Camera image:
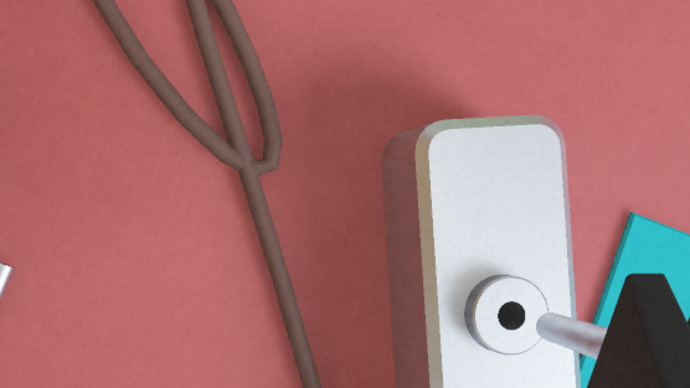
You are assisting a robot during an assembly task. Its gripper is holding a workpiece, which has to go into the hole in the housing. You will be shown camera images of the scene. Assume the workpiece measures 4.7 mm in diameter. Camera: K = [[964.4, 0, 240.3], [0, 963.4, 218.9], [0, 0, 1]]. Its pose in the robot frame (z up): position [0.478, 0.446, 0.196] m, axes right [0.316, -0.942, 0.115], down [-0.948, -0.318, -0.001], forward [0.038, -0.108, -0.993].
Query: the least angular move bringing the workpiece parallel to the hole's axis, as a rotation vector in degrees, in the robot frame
[6, 2, 0]
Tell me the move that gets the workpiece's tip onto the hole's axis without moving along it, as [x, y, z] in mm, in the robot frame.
[0.1, 0.6, 0.0]
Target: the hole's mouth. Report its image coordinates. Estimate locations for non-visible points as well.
(511, 315)
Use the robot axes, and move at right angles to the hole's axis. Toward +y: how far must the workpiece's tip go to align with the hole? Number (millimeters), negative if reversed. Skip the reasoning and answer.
+0.6
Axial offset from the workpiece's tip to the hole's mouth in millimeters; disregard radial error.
14.7 mm
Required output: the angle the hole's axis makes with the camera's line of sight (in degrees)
23°
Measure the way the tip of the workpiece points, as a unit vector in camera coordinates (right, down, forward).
[0.00, 0.00, 1.00]
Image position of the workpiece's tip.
(550, 326)
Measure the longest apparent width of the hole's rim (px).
29 px
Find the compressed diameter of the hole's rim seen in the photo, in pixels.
28 px
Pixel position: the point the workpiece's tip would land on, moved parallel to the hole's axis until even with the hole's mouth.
(514, 317)
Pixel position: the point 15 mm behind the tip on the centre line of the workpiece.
(582, 337)
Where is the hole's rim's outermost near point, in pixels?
(498, 312)
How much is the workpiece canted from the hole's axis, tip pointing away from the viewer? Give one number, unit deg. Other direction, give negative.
+6
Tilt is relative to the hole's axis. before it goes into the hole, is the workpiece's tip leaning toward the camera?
no
